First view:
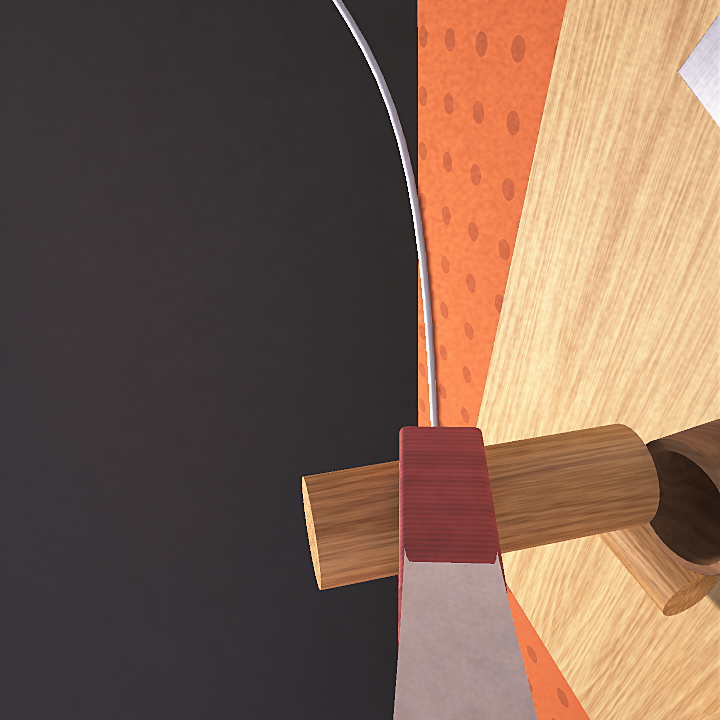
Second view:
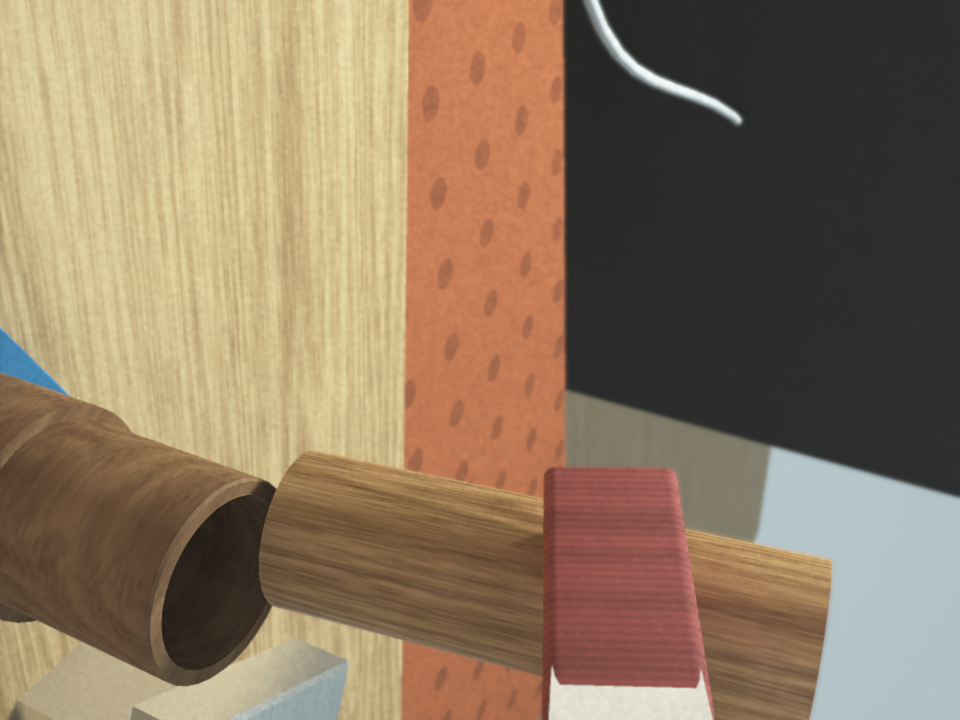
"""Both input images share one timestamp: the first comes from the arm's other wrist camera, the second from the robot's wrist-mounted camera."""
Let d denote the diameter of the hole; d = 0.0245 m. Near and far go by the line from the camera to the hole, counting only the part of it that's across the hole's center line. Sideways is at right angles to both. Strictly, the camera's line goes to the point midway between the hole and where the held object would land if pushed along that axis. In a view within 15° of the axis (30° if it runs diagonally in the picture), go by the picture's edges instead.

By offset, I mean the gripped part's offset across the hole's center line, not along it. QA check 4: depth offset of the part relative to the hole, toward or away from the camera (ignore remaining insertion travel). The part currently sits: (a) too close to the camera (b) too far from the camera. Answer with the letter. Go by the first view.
b
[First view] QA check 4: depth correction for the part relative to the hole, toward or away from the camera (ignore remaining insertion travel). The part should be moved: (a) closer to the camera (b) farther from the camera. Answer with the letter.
a
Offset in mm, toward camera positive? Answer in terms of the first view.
-7.6 mm
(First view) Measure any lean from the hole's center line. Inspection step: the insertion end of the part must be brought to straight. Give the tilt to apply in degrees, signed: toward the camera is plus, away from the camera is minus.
-5°
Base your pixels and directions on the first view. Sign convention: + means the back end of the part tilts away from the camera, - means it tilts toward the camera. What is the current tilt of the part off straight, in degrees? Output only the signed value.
+5
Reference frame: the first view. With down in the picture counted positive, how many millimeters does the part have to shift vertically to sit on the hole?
10.1 mm
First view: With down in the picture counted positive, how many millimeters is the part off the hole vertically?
-10.1 mm
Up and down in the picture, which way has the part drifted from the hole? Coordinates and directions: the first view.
Up
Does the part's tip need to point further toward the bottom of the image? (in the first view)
No
